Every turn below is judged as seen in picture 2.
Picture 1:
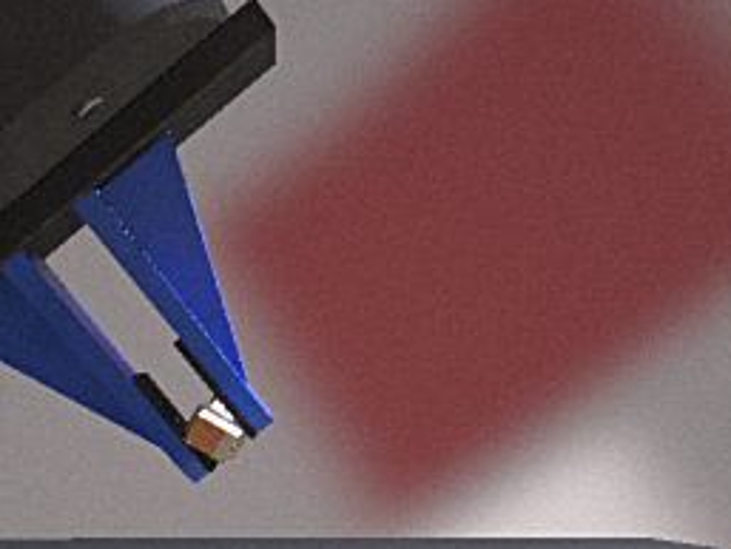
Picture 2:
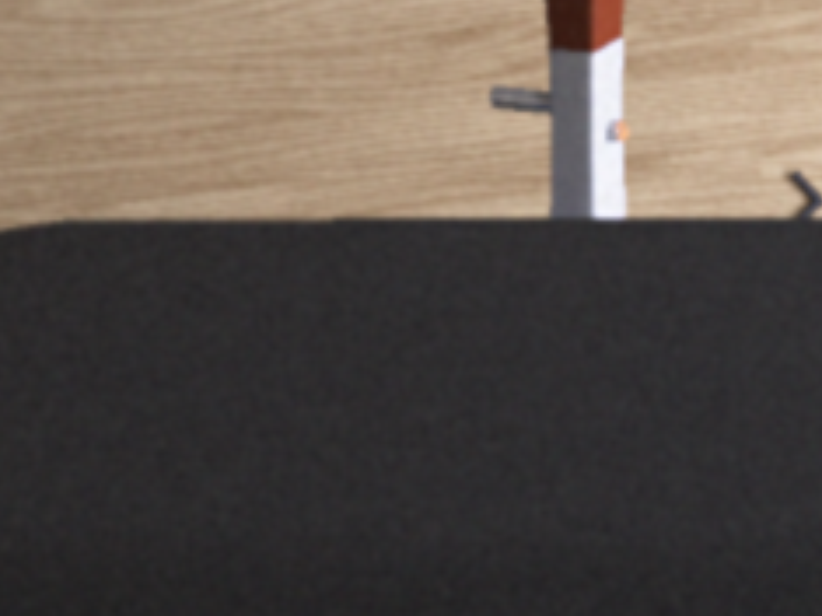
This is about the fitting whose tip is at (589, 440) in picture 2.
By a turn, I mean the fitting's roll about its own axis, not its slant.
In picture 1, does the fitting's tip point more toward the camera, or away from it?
toward
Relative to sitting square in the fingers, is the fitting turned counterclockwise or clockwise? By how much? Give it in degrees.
clockwise, 20.2 deg
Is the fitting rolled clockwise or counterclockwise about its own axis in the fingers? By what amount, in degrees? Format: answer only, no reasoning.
clockwise, 20.2 deg
